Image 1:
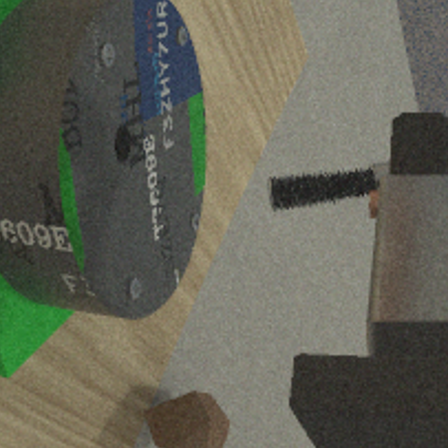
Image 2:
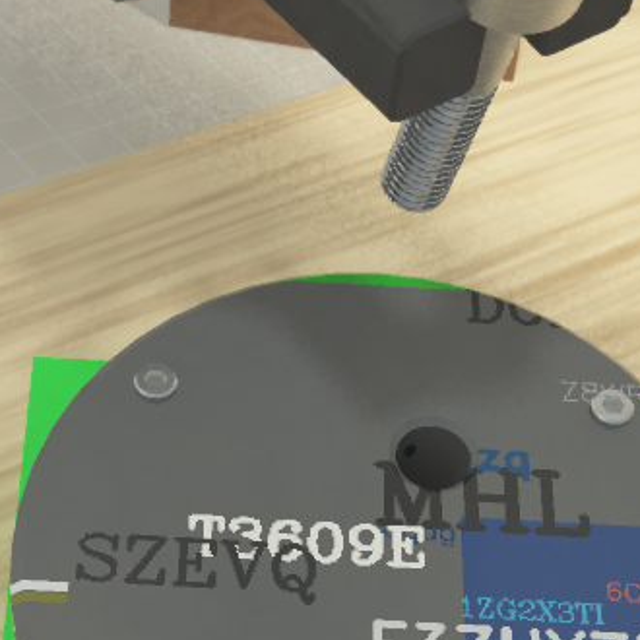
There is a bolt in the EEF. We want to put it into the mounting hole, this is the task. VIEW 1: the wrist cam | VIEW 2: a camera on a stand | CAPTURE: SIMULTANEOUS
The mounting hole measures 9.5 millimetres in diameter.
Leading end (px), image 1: (271, 194)
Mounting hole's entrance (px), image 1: (125, 144)
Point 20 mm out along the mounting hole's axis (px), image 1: (200, 147)
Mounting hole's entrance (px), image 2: (434, 453)
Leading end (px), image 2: (413, 184)
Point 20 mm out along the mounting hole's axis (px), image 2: (457, 360)
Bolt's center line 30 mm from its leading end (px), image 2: (484, 23)
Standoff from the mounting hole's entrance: 0.0394 m
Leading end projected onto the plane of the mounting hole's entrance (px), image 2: (375, 385)
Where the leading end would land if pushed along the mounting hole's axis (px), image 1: (110, 185)
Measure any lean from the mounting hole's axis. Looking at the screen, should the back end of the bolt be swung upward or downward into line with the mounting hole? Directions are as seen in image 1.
downward
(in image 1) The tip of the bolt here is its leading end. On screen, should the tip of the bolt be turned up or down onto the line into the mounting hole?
up
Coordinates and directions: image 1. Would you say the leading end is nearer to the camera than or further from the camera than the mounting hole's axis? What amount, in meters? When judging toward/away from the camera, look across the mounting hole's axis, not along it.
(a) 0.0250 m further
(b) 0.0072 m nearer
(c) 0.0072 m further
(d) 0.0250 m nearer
b
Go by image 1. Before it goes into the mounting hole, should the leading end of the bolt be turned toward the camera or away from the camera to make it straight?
away
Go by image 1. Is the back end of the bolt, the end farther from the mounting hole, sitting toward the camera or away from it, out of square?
Away from it
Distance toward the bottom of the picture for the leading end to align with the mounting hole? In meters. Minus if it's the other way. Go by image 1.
-0.0100
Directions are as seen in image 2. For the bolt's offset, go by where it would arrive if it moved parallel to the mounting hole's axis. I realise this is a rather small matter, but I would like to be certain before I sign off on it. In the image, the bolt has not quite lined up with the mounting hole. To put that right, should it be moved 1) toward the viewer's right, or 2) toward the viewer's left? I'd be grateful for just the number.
1
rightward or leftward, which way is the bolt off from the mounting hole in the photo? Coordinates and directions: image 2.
leftward
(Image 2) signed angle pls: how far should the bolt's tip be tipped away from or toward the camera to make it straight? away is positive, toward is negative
-7°
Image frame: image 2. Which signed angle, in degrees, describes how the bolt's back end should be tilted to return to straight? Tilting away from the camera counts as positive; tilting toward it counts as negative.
+7°
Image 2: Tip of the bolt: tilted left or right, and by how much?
Left by 8°
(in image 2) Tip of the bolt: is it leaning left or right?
Left.
